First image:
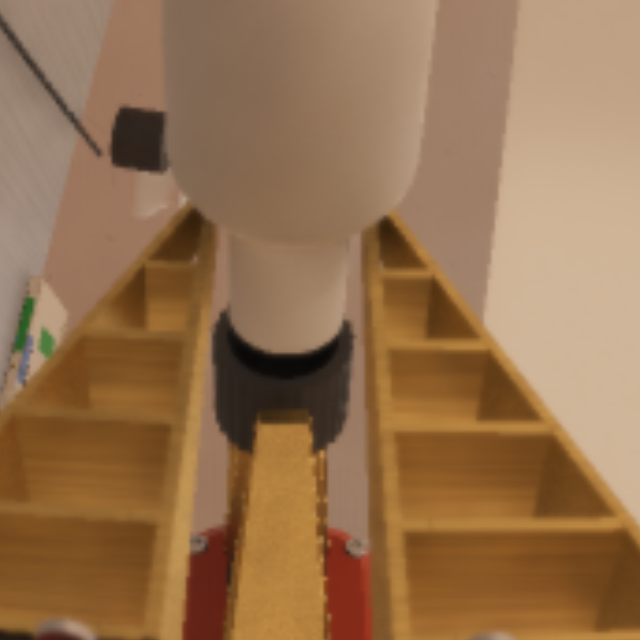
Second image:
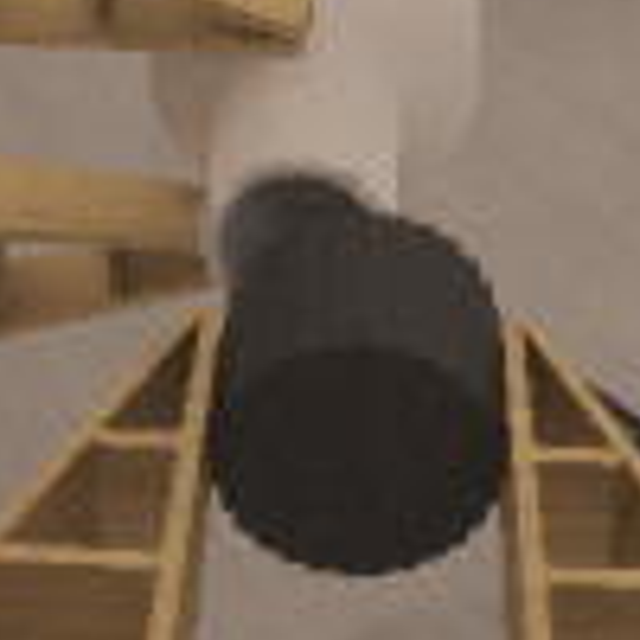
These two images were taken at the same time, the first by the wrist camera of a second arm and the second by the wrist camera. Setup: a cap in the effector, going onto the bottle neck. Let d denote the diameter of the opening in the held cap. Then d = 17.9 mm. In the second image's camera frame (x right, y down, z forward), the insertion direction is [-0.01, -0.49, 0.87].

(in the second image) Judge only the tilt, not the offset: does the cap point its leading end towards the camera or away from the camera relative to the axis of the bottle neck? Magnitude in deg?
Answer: 0 deg
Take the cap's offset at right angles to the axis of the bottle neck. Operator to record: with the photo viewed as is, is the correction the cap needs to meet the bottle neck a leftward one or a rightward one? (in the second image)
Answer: Leftward
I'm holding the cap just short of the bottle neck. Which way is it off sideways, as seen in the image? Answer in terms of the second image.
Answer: Right.
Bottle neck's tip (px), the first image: (286,312)
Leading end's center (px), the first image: (283,336)
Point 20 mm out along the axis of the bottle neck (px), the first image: (283,396)
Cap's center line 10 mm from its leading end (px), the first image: (282,376)
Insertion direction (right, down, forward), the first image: [0.05, -0.79, -0.61]
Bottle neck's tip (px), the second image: (297,243)
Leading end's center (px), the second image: (362,326)
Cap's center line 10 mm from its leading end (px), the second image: (359,397)
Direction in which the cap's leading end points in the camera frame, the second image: [-0.01, -0.49, 0.87]
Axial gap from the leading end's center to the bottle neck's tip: 12 mm
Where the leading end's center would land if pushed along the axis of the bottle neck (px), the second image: (365,248)
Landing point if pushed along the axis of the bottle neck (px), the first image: (285,284)
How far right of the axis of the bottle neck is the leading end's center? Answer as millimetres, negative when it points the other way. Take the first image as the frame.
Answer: 0
